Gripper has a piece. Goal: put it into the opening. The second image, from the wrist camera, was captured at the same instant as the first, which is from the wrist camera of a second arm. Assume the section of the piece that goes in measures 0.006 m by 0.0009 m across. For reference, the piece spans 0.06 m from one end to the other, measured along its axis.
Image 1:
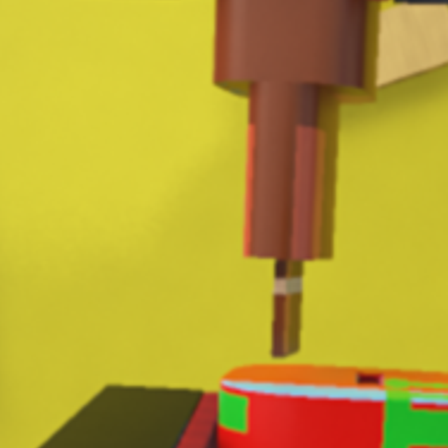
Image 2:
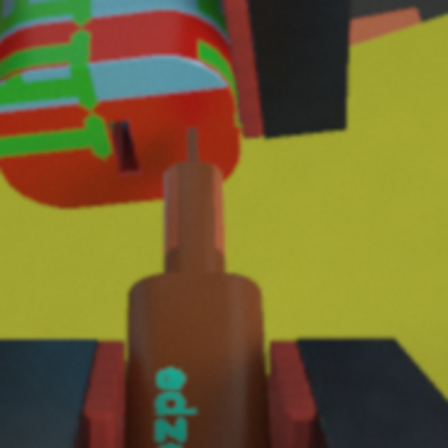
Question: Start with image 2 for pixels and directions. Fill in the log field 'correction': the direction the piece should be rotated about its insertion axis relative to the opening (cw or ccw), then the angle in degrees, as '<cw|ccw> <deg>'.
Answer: ccw 8
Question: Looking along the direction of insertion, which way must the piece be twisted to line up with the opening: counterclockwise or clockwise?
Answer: counterclockwise
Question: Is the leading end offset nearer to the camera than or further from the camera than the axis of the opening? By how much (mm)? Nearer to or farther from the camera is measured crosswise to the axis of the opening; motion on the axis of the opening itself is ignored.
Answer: 1.5 mm nearer
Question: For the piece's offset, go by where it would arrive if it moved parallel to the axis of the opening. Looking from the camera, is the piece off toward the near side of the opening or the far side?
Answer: Near side
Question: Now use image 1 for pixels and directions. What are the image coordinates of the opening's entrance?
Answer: (369, 378)
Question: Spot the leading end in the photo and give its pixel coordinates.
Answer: (285, 354)
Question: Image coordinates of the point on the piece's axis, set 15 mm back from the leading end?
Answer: (294, 155)
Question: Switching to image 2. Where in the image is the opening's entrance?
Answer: (124, 148)
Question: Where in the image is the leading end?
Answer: (191, 149)
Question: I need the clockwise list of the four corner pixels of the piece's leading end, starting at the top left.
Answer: (186, 126), (197, 126), (196, 171), (186, 172)
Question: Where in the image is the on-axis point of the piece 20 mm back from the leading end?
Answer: (194, 320)
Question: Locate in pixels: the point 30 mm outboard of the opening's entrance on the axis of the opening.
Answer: (115, 414)
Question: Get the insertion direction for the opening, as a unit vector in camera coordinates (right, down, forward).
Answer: [-0.01, -0.82, 0.57]
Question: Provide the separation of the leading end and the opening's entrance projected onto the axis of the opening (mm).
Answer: 1.5
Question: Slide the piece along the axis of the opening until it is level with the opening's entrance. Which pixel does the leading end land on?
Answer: (191, 138)
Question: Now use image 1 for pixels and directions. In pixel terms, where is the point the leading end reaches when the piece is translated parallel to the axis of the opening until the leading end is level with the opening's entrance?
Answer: (284, 374)
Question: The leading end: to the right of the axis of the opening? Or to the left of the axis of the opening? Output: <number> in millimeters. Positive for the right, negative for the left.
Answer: -6.5
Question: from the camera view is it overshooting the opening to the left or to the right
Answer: to the left
